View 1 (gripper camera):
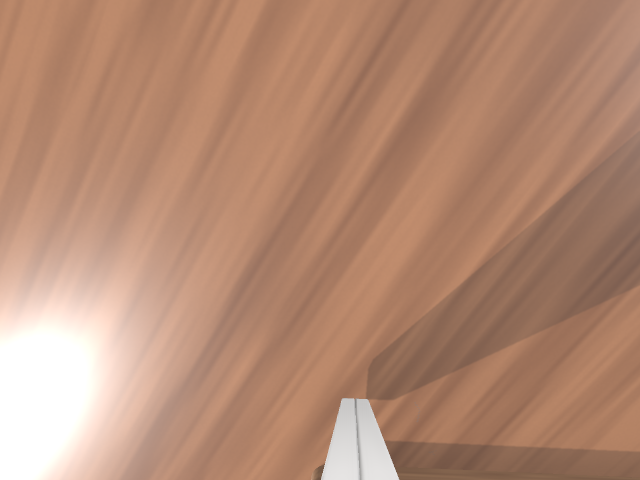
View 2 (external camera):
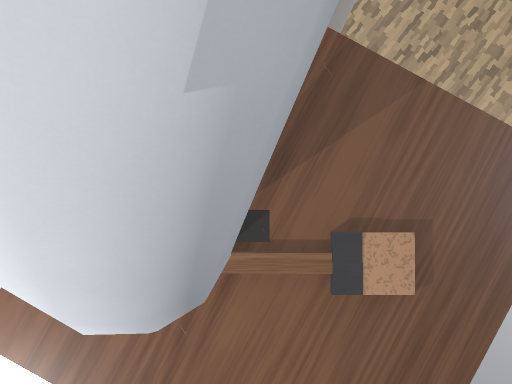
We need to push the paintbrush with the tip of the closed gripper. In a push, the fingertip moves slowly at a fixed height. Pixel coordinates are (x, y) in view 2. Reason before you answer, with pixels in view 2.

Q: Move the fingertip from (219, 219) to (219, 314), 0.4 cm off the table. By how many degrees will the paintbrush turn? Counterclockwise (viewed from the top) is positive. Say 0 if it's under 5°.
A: Center of mass: (327, 262)
Looking along the push, its line passes 9.4 cm right of the center of mass.
Pushing on the right turns it counterclockwise.
Answer: 27
